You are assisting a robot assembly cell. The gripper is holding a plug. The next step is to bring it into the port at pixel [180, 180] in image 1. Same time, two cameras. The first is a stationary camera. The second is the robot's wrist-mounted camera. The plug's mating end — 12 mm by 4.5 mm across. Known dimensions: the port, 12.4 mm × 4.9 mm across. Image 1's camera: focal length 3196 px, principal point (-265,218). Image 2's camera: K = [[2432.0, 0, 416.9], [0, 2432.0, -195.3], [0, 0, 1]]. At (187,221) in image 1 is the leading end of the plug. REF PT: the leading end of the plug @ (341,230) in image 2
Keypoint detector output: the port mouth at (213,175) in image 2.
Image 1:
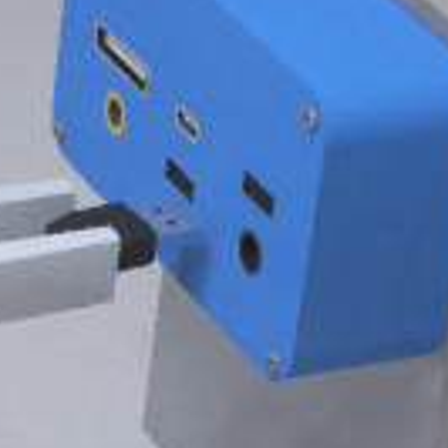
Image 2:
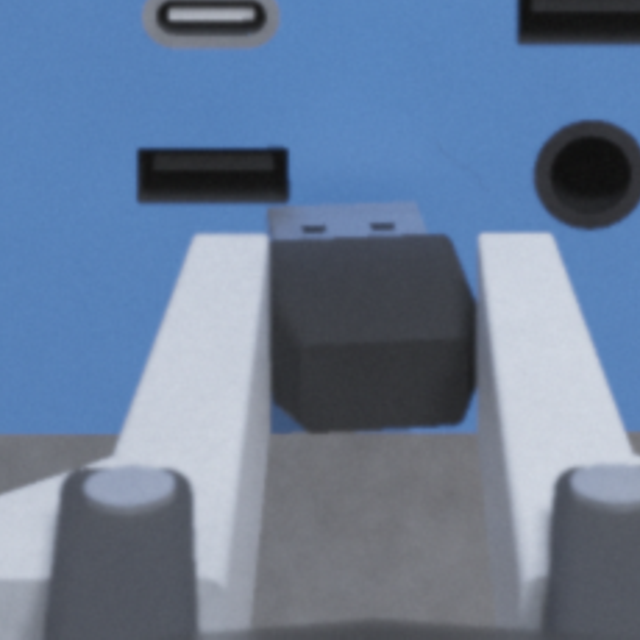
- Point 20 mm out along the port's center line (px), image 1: (91,193)
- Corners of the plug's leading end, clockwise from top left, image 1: (172,198), (205,225), (202,244), (170,217)
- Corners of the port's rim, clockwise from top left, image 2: (135,147), (289,146), (290,204), (136,205)
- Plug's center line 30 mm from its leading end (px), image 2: (383,383)
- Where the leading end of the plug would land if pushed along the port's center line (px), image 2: (342,217)
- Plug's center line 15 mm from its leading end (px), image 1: (124,235)
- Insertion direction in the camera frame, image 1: [0.94, -0.14, 0.32]
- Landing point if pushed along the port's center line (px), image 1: (201,219)
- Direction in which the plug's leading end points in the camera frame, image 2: [-0.12, -0.17, 0.98]
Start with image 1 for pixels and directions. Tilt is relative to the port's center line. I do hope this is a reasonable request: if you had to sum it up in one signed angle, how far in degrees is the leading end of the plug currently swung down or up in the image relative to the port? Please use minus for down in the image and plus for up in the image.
+3.4°
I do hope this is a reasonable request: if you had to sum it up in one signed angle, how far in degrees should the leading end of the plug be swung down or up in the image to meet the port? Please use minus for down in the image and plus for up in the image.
-3.4°
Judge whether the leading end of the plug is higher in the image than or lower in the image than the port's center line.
Lower
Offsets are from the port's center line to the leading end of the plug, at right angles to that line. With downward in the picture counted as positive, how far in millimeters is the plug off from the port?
+8.5 mm
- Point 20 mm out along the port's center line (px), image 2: (195,265)
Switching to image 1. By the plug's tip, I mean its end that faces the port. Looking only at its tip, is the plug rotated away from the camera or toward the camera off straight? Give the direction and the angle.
Away from the camera, 5.1°
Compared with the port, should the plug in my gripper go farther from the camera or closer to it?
It should go farther from the camera.
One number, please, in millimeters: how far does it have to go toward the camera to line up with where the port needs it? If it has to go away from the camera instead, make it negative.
-6.8 mm
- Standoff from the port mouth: 3.1 mm
